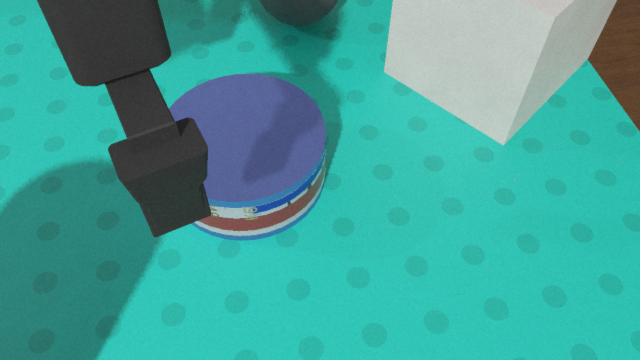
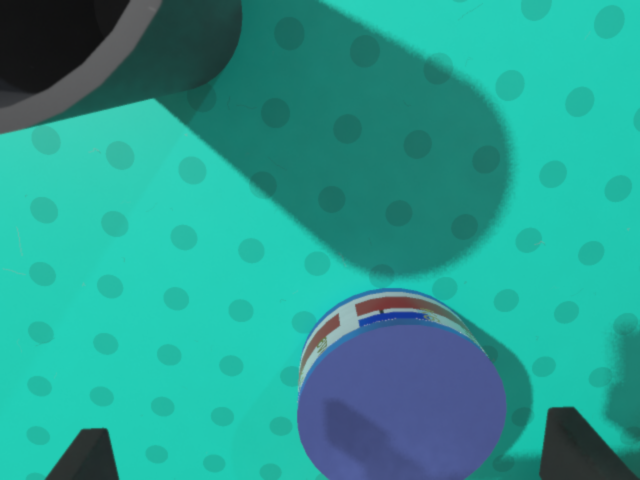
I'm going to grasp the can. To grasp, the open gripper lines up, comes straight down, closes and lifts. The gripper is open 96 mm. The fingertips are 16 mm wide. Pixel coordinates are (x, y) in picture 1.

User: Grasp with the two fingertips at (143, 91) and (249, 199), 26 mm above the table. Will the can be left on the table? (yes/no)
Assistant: yes
